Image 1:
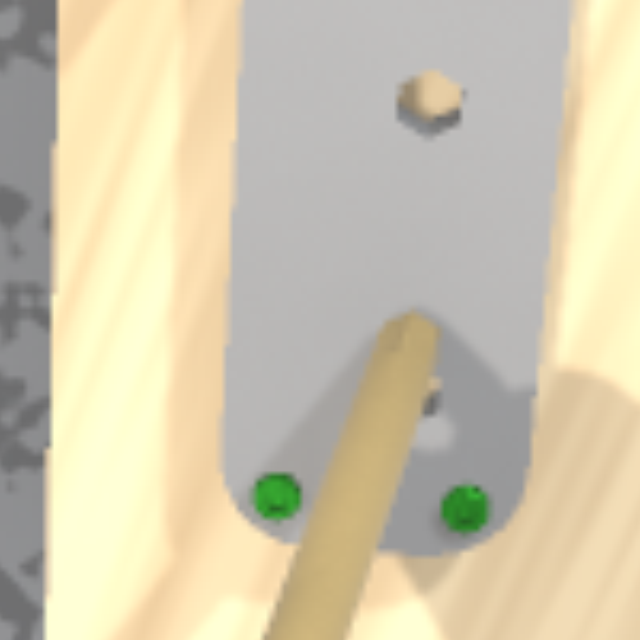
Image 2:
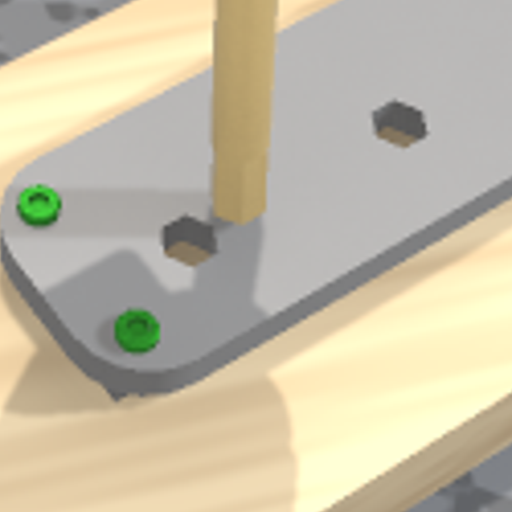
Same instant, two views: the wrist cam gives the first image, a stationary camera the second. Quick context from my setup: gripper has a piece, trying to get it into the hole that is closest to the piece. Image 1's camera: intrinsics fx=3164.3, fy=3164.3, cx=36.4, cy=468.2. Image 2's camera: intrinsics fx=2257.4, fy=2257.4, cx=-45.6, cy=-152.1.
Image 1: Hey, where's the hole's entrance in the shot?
(408, 394)

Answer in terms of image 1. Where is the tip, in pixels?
(411, 339)

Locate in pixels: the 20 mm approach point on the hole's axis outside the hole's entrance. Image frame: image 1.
(405, 488)

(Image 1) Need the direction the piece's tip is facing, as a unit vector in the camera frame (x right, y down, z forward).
[0.24, -0.41, 0.88]

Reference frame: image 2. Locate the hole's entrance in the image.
(189, 240)

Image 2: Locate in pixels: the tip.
(237, 205)

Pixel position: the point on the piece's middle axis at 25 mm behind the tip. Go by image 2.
(244, 35)

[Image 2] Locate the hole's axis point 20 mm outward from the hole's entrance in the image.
(206, 125)

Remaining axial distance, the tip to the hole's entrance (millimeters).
1.6 mm

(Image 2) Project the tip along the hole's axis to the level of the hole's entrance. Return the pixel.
(236, 213)

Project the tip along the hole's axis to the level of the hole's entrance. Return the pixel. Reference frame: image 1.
(411, 333)

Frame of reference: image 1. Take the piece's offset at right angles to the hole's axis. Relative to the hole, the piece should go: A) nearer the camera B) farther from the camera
B

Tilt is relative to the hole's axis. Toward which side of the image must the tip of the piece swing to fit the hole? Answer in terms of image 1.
Left

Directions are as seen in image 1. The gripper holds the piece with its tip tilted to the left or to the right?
The tip is tilted to the right.
